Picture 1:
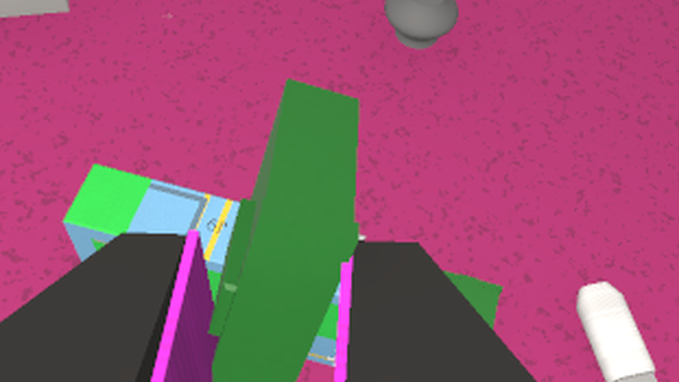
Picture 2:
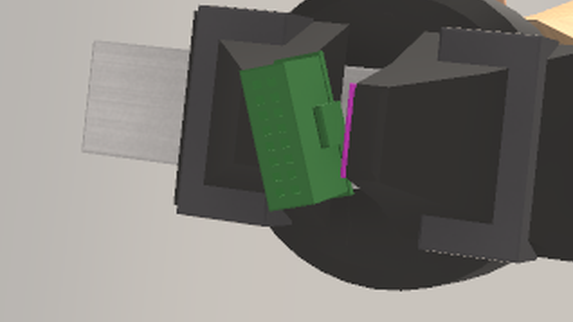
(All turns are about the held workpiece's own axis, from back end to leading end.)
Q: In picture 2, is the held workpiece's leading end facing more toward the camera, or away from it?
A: Toward
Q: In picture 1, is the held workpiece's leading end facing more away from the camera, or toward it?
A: Away
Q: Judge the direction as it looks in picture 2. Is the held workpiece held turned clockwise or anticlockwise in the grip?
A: Anticlockwise
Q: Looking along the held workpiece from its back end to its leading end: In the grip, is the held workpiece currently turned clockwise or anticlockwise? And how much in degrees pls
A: 17 deg clockwise
